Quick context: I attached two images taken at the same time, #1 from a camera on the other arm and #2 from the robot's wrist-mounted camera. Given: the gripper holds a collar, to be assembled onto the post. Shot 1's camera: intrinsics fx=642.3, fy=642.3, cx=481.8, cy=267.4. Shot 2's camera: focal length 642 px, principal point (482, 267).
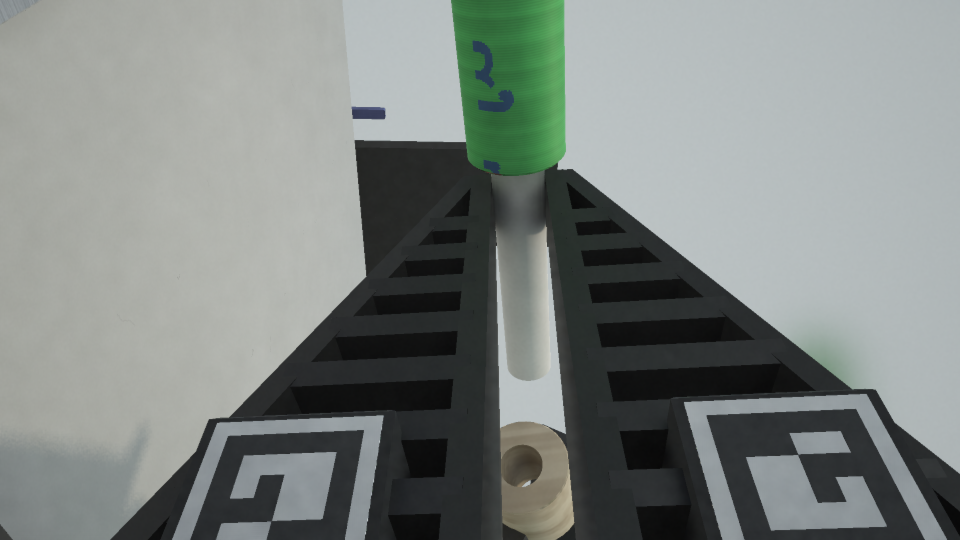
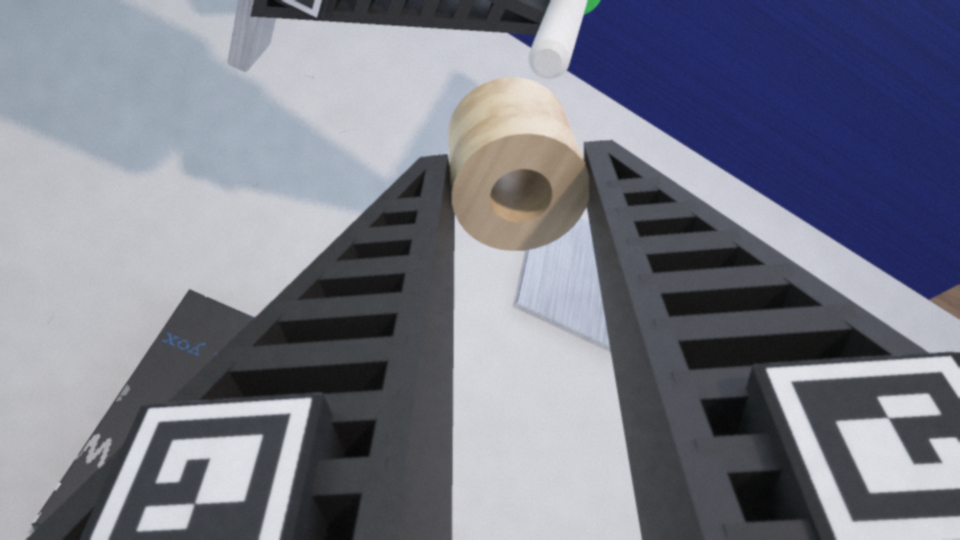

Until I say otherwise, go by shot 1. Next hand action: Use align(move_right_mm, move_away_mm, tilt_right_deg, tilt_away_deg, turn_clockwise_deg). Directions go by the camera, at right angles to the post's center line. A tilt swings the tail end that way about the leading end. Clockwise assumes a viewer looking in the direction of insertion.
align(3.2, 2.0, -9, -14, 0)

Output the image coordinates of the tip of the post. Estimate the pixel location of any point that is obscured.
(529, 370)

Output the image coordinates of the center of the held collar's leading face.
(521, 465)

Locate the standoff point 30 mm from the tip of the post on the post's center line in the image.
(534, 462)

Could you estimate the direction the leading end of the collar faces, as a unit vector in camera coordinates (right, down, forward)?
[-0.24, -0.63, -0.74]

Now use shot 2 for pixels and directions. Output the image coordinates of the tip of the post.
(547, 62)

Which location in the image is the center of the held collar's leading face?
(507, 134)

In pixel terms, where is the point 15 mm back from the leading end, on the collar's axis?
(517, 177)

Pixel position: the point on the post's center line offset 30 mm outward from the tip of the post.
(523, 132)

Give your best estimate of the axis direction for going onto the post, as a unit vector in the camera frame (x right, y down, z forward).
[0.22, -0.65, 0.73]

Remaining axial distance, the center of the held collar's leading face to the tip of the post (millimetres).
28.0 mm

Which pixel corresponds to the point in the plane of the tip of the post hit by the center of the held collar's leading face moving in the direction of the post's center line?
(532, 69)

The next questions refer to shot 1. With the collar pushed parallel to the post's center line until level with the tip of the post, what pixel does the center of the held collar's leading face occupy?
(514, 377)
